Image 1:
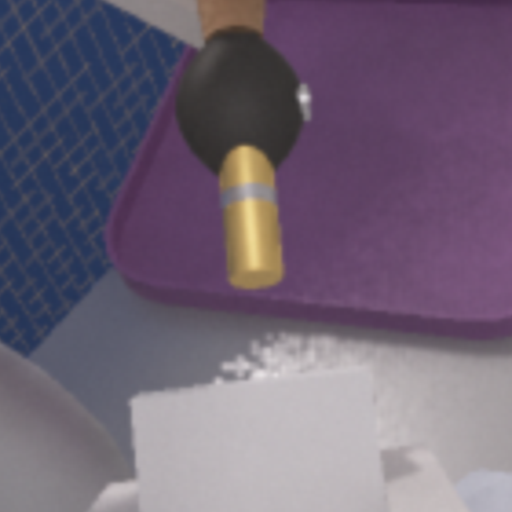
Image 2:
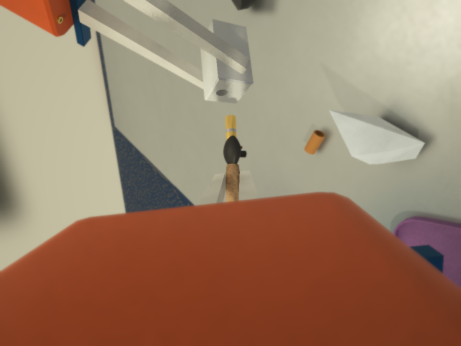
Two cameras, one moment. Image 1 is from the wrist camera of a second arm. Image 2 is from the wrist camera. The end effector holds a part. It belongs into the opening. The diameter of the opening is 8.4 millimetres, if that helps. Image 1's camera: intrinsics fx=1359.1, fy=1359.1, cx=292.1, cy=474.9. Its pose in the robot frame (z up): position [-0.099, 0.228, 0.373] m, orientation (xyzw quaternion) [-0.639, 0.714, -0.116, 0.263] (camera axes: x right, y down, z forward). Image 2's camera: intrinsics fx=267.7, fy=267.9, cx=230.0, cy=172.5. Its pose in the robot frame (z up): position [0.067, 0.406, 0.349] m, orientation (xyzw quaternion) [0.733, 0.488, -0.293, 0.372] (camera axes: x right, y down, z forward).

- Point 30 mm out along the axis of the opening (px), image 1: (239, 181)

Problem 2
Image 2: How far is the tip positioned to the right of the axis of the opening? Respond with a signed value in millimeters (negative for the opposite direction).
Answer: 4
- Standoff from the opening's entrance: 18 mm
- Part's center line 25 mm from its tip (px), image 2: (232, 151)
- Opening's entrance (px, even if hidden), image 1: (263, 396)
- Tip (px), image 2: (230, 117)
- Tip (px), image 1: (256, 279)
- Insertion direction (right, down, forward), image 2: [-0.10, -0.97, 0.23]
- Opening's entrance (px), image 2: (221, 92)
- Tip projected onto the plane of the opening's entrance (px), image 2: (228, 94)
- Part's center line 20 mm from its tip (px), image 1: (243, 140)
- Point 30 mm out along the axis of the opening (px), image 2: (225, 132)

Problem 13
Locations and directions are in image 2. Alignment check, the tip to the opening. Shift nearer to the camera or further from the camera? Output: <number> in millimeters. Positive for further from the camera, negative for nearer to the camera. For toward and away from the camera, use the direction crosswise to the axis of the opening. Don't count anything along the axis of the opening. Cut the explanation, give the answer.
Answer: -2

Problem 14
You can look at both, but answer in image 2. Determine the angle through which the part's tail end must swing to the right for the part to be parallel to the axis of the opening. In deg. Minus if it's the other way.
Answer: 3

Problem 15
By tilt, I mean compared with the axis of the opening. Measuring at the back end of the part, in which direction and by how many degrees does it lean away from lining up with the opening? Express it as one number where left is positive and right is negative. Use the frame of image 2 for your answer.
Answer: +3°
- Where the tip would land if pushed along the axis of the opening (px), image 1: (270, 407)

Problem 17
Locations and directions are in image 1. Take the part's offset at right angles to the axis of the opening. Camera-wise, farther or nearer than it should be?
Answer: Farther
